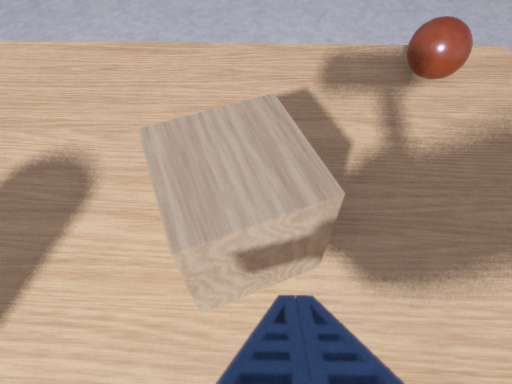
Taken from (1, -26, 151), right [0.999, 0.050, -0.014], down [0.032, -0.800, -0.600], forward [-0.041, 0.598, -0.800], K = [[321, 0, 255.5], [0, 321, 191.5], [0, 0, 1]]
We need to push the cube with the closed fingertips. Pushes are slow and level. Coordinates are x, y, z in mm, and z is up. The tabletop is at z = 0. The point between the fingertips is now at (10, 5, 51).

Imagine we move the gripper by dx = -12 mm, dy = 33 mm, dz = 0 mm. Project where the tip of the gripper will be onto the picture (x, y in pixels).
(259, 215)

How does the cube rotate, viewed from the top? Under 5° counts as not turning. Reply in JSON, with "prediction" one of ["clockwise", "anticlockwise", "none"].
{"prediction": "none"}

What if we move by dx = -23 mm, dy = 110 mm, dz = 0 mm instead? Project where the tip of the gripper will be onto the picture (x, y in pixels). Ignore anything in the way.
(246, 87)

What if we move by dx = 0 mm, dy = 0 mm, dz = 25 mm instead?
(303, 276)

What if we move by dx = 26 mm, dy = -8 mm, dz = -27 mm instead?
(363, 357)
